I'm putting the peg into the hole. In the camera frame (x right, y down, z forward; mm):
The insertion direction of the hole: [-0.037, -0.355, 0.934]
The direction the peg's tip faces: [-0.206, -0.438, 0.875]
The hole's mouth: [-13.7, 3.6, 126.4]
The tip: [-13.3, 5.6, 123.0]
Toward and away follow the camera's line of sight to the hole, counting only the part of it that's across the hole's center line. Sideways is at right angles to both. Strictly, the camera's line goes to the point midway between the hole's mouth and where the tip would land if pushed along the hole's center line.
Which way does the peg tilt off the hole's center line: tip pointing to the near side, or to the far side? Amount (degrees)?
3.8° to the near side

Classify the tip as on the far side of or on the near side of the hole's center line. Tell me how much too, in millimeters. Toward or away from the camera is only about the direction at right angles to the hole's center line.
1 mm to the far side

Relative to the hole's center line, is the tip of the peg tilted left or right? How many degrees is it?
10.7° left
